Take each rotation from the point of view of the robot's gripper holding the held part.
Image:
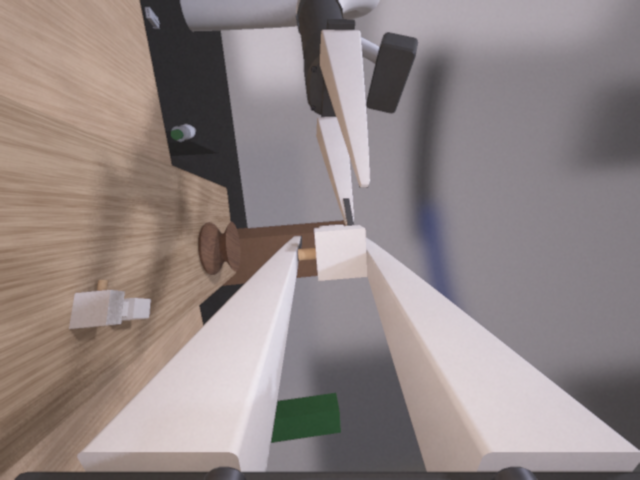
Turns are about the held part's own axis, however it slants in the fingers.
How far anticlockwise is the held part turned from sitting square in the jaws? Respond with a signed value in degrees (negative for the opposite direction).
+4
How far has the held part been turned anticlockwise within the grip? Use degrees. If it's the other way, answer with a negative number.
+4
